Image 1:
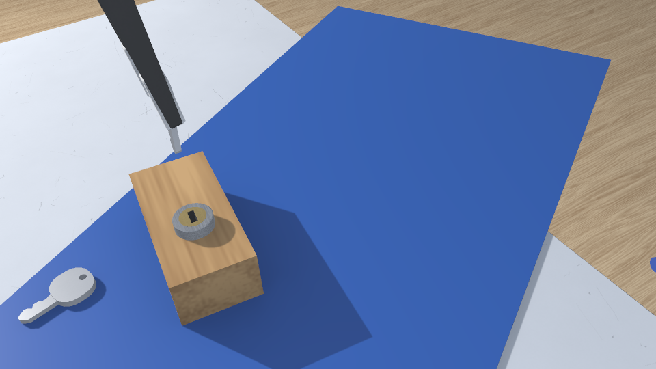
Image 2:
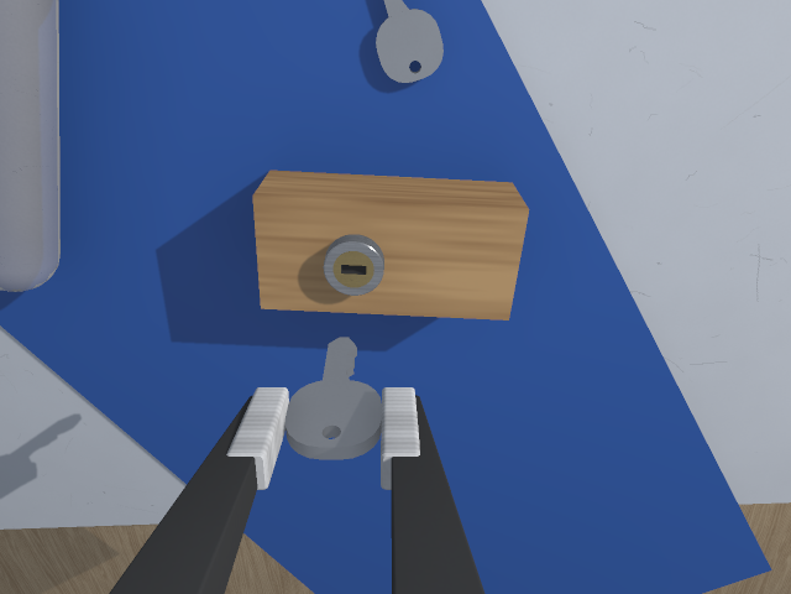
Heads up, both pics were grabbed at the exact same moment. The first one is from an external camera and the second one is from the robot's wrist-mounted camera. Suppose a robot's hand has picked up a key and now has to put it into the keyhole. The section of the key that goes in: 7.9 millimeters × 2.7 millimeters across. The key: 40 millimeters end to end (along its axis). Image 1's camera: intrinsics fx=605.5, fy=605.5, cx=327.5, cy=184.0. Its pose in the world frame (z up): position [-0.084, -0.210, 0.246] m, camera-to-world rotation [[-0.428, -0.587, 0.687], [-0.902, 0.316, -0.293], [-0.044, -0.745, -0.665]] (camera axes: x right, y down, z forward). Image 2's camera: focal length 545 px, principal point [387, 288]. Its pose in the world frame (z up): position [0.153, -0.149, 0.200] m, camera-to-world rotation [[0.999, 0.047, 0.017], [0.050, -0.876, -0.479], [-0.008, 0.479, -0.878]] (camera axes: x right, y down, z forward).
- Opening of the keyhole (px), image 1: [192, 216]
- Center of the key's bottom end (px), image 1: [177, 151]
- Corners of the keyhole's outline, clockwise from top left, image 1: [186, 212], [193, 210], [198, 220], [191, 223]
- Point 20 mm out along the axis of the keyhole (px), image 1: [184, 186]
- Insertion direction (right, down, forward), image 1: [0.04, 0.75, 0.67]
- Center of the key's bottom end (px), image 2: [344, 341]
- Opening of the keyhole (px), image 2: [353, 269]
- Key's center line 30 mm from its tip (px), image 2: [334, 420]
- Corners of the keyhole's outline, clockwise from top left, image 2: [341, 264], [366, 265], [366, 274], [340, 273]
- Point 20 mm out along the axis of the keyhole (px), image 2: [349, 299]
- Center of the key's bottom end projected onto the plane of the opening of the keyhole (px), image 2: [353, 272]
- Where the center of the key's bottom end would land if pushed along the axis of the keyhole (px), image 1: [194, 215]
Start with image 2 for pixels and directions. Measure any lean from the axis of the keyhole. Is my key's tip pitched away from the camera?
No.
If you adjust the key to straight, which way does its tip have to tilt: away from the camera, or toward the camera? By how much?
Away from the camera, 2.1 degrees
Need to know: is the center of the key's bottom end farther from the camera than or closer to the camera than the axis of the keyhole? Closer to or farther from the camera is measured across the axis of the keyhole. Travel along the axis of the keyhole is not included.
Farther
